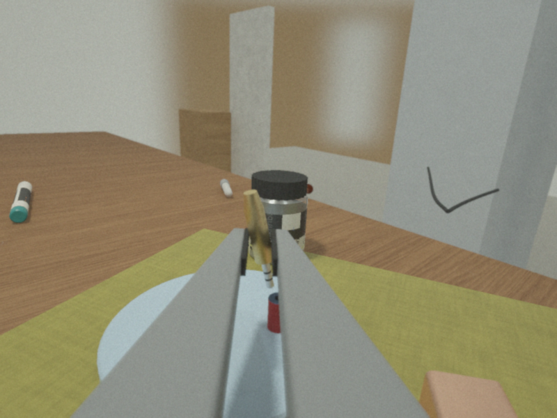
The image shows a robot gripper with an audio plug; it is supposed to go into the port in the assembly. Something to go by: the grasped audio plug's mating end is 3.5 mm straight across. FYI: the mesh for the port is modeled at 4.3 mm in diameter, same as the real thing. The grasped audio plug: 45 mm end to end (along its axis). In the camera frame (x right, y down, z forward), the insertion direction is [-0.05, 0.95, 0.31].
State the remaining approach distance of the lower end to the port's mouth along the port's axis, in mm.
5.7 mm
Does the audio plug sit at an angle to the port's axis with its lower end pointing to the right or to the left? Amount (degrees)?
right, 12°
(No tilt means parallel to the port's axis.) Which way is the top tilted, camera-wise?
Toward the camera.
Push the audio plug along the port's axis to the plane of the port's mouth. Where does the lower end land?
[270, 298]
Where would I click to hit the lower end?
[270, 287]
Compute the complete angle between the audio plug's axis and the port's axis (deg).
13°
